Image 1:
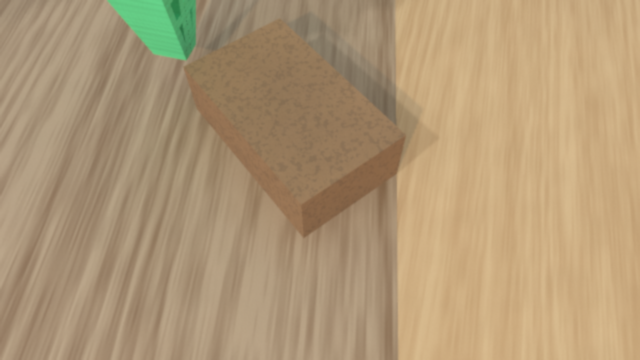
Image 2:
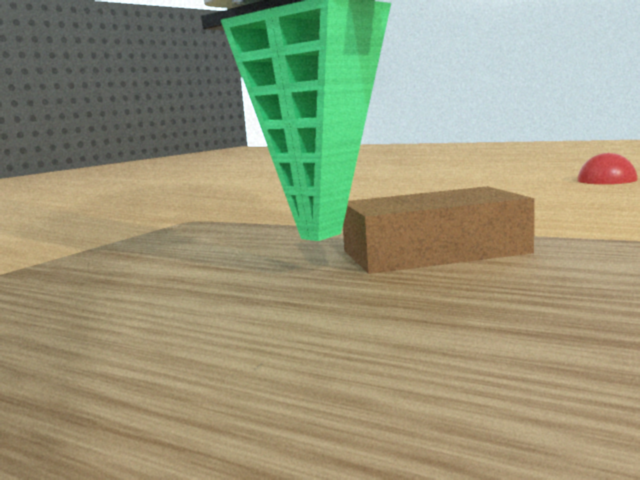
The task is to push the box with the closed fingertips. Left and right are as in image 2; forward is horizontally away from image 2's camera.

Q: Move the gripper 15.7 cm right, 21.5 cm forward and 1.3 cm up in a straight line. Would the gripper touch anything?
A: Yes
